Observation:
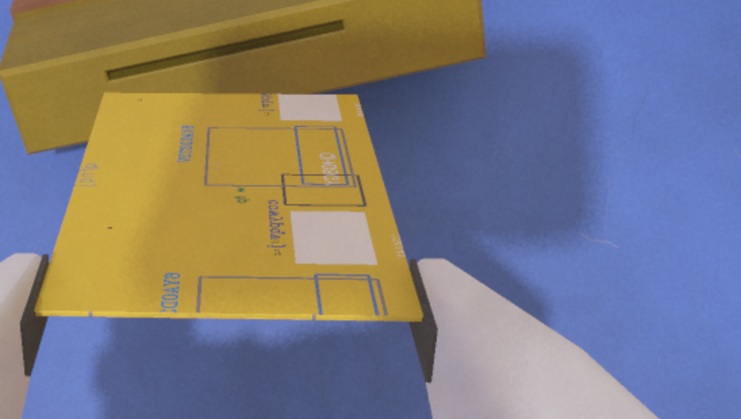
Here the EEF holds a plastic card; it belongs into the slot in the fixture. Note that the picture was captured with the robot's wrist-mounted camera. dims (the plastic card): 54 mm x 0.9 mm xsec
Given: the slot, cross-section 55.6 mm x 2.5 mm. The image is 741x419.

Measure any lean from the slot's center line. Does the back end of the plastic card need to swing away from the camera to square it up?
Yes
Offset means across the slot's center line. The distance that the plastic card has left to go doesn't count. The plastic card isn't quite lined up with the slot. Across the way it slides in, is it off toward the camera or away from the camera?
away
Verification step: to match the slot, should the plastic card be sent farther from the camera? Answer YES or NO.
NO
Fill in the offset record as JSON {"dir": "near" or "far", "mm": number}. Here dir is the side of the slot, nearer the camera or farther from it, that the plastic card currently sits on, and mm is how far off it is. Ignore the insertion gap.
{"dir": "far", "mm": 1.2}
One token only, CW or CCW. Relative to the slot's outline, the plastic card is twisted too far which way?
CW
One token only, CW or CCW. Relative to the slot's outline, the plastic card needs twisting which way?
CCW
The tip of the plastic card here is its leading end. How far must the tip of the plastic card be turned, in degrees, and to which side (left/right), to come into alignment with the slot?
3 degrees, left
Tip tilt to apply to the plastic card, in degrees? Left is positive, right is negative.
+3°
